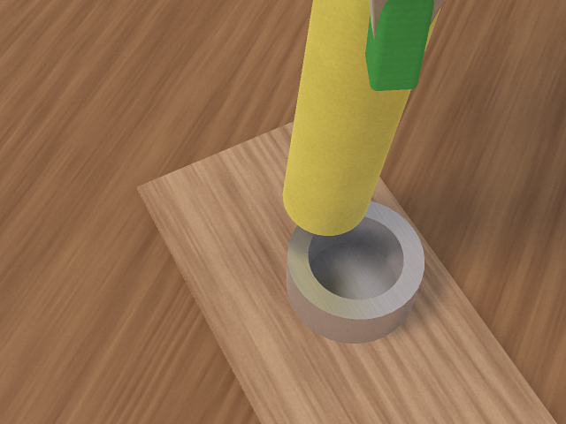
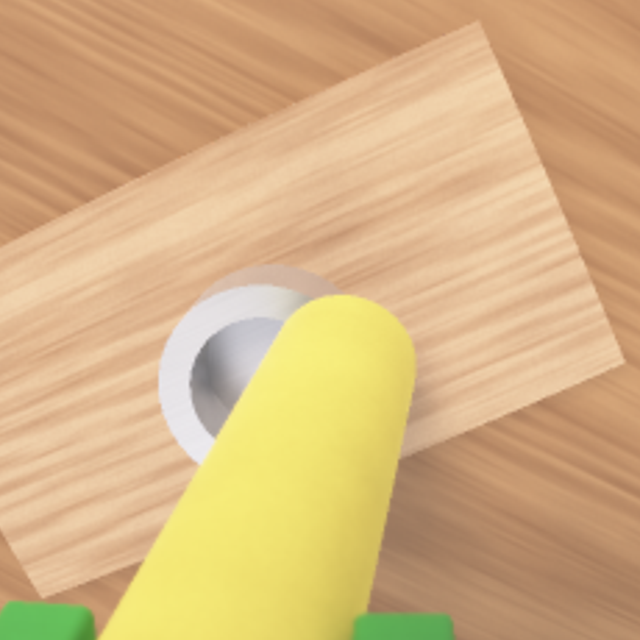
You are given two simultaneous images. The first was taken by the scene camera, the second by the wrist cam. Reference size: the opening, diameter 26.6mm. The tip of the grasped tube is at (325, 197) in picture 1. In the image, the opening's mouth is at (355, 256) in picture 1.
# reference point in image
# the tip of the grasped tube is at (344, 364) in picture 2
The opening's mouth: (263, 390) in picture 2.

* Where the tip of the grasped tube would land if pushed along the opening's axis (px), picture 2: (347, 350)
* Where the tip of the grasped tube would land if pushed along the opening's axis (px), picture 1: (323, 212)
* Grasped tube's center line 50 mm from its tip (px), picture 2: (289, 506)
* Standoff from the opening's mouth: 8 mm
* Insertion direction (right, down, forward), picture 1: [-0.01, 0.52, 0.85]
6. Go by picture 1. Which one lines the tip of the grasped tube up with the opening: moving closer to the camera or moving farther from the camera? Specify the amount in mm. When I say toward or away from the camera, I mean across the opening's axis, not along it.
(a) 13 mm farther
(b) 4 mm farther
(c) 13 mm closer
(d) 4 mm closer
c
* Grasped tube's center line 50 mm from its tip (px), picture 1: (353, 90)
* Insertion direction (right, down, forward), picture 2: [0.01, -0.21, 0.98]
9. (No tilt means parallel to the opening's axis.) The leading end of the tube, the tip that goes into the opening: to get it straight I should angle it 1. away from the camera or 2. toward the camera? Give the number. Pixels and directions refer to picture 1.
2
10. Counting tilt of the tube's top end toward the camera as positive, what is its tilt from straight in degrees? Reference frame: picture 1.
4°
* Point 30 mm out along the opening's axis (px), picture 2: (237, 454)
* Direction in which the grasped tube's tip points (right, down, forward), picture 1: [-0.07, 0.46, 0.89]
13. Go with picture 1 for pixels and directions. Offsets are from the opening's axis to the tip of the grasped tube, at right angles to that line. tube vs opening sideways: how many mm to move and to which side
11 mm, right
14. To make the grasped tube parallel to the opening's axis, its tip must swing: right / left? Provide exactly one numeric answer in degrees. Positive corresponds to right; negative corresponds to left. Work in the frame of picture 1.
4
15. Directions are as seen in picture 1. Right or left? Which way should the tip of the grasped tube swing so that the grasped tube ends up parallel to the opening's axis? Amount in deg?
Right, 4°
